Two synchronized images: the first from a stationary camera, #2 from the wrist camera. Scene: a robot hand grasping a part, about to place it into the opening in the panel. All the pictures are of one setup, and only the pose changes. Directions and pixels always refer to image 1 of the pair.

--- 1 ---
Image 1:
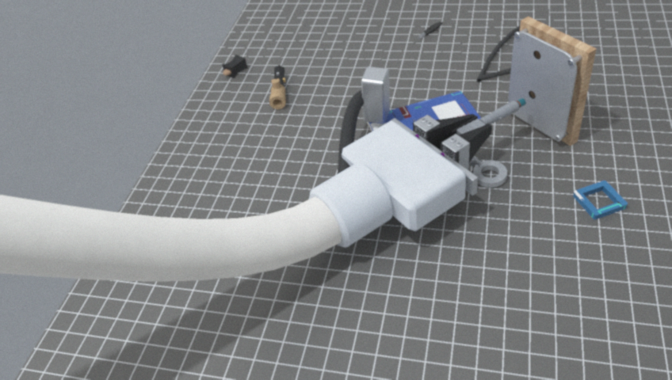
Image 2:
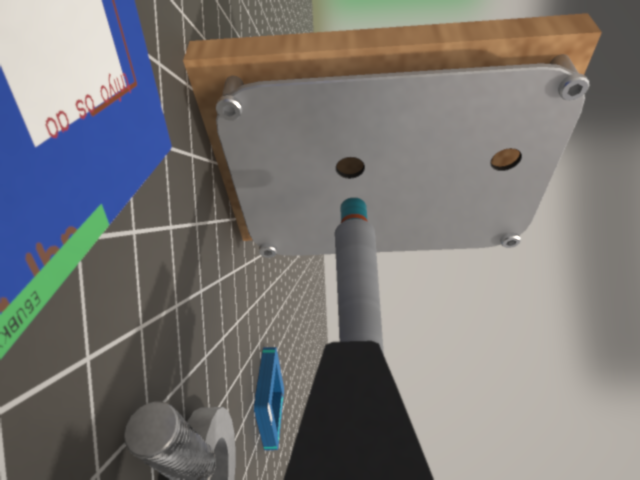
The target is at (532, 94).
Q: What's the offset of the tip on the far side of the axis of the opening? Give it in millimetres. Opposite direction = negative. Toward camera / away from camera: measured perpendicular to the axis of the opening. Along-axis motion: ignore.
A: -1.4

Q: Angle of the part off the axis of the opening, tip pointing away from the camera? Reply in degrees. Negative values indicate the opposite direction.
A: -2

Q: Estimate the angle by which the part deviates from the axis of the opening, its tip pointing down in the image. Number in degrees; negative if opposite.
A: 3

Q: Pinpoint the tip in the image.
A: (523, 101)

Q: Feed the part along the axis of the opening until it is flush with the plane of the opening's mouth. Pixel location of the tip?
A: (533, 95)

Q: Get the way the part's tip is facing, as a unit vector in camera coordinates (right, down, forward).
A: [0.85, -0.44, 0.29]

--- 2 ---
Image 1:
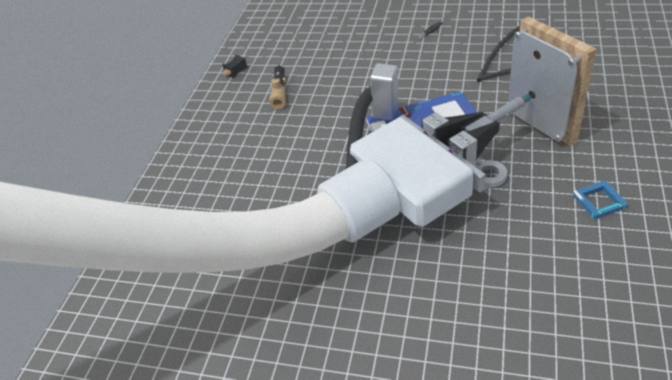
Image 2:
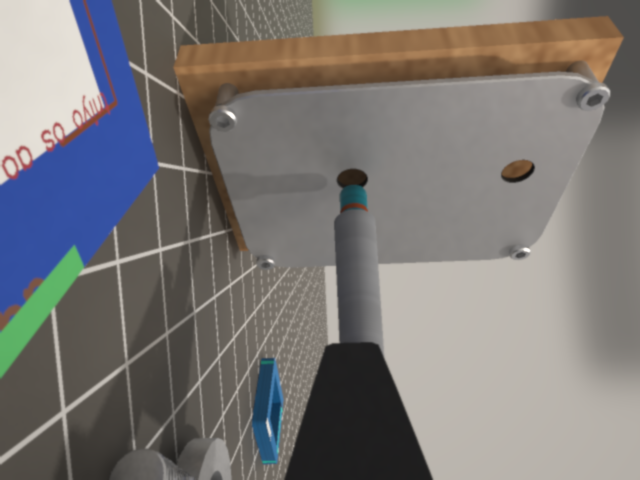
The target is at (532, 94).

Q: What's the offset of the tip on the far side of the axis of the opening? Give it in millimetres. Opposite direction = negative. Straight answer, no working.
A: 0.0

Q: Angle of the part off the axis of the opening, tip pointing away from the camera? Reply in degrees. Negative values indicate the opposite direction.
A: 0

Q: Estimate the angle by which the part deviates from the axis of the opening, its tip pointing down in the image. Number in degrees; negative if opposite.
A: 0

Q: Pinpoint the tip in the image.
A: (528, 97)

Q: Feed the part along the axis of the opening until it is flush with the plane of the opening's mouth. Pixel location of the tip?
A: (532, 94)

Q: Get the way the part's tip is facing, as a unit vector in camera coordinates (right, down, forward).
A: [0.82, -0.48, 0.33]

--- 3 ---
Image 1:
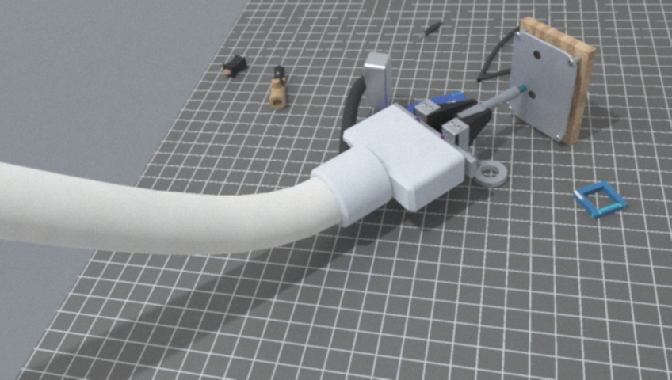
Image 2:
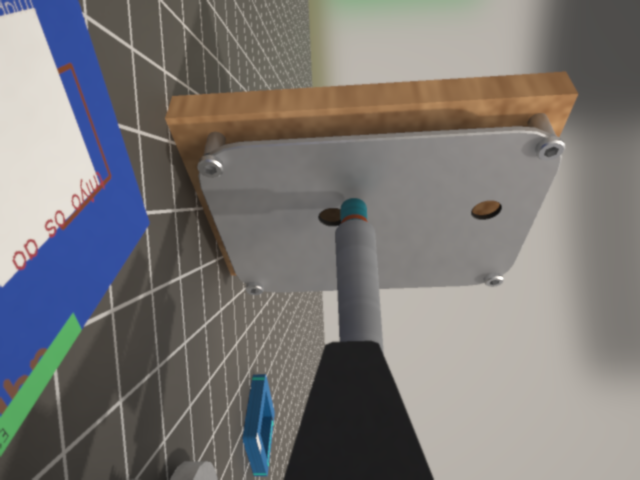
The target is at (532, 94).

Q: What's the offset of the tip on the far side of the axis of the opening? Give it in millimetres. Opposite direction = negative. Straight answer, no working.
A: 0.3

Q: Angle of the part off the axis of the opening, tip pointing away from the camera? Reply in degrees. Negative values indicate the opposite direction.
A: -3

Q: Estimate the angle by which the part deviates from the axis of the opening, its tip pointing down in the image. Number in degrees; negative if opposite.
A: 4

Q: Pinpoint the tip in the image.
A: (524, 87)

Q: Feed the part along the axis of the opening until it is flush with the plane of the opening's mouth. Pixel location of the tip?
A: (526, 86)

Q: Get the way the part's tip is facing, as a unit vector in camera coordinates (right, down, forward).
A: [0.86, -0.43, 0.28]

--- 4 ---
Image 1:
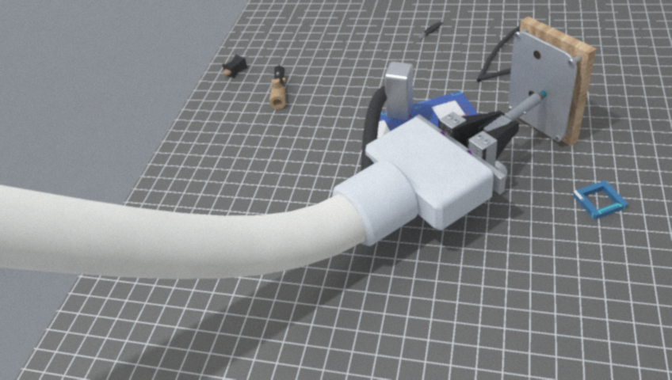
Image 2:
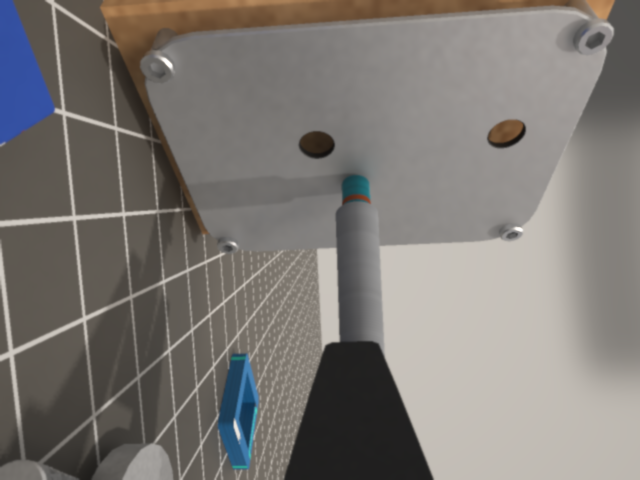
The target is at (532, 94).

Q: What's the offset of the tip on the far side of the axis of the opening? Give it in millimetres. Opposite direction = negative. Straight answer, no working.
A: -16.0

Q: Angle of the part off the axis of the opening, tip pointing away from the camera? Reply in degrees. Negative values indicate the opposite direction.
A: 1

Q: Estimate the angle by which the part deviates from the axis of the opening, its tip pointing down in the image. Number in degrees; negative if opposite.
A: -4

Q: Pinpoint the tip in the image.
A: (543, 93)

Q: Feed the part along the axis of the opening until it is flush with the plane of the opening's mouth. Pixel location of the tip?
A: (544, 93)

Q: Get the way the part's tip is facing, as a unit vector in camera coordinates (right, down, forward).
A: [0.77, -0.52, 0.36]

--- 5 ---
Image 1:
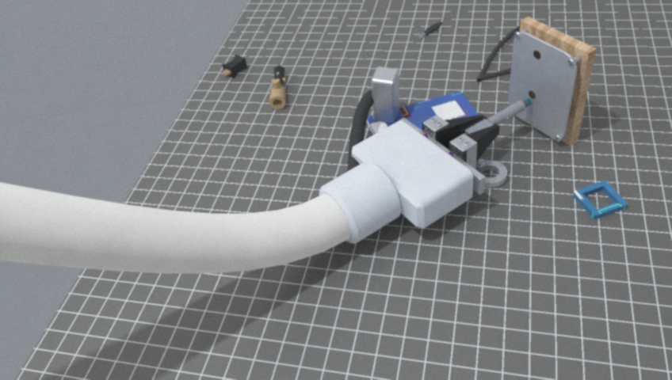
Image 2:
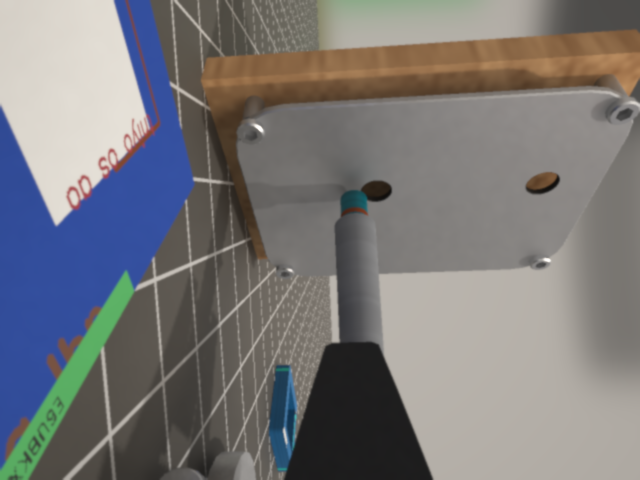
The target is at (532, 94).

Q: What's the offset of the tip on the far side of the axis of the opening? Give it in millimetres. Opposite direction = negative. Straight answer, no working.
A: 5.3

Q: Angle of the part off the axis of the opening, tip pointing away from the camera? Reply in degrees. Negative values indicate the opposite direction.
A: -1

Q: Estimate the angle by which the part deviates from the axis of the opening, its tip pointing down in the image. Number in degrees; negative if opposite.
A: 1

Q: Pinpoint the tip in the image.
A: (529, 101)

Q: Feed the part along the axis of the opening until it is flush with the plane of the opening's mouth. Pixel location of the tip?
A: (531, 100)

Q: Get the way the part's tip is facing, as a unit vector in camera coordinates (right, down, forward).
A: [0.83, -0.46, 0.31]

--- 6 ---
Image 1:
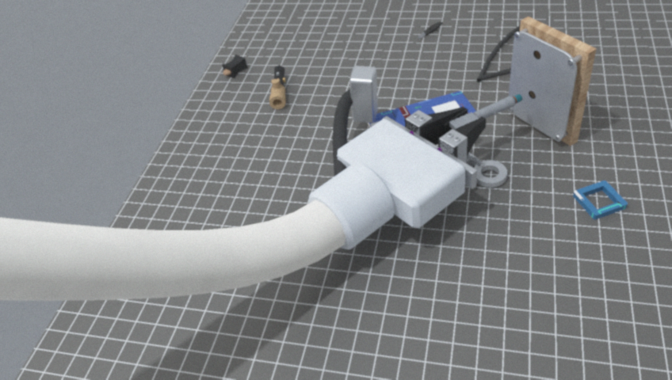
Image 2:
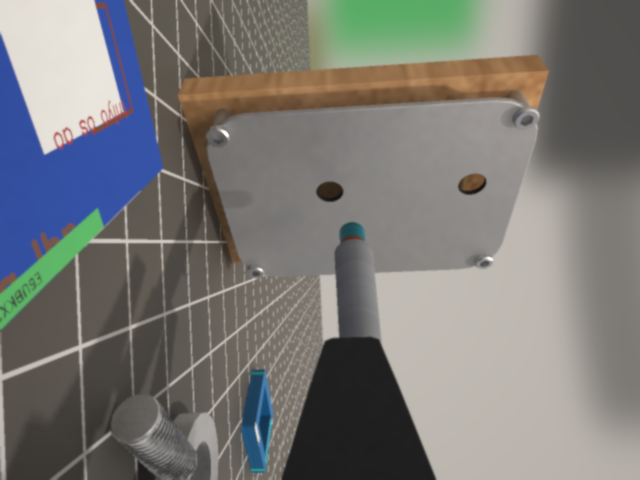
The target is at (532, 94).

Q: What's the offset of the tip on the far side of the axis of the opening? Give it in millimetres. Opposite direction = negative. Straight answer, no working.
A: -5.3

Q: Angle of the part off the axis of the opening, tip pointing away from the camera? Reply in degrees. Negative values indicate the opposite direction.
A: -5

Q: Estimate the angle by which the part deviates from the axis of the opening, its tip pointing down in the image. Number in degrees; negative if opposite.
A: 6

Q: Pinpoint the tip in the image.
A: (520, 97)

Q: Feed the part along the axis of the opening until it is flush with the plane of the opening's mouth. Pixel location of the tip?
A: (533, 89)

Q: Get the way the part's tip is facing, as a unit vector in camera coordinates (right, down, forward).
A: [0.89, -0.39, 0.25]
